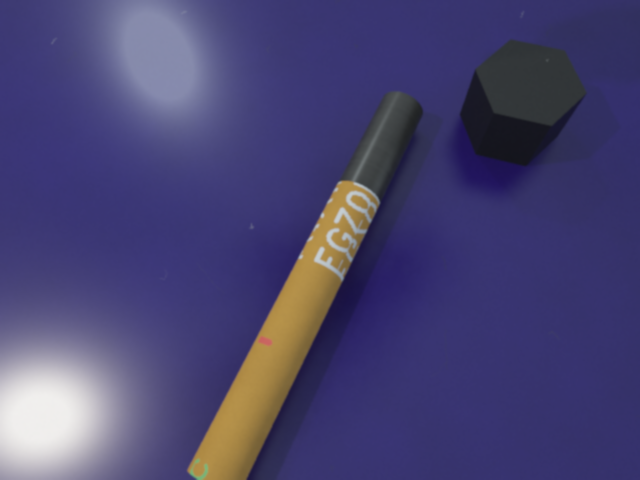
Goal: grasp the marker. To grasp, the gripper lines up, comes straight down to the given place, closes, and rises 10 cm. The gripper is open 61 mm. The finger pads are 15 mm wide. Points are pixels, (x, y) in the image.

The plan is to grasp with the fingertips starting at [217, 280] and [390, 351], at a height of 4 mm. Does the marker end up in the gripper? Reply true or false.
true
